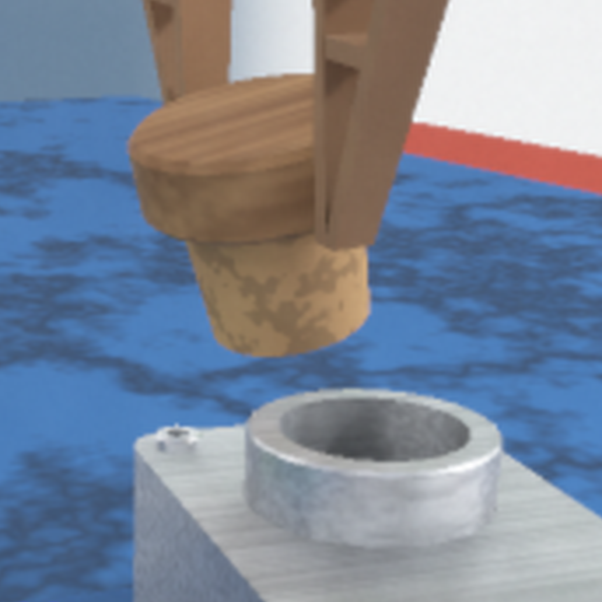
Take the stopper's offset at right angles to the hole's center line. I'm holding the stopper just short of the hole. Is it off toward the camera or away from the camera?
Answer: It's off away from the camera.

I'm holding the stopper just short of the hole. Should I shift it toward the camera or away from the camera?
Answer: I should shift it toward the camera.

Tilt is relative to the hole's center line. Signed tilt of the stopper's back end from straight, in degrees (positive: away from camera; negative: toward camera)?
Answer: -11.9°

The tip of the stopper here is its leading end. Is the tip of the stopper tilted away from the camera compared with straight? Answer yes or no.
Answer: yes

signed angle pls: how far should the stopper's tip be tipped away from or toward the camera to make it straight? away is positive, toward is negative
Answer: -11.9°

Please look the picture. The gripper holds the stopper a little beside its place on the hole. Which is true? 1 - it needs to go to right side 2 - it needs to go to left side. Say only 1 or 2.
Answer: 1

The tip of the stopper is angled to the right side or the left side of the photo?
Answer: It is angled to the right side.
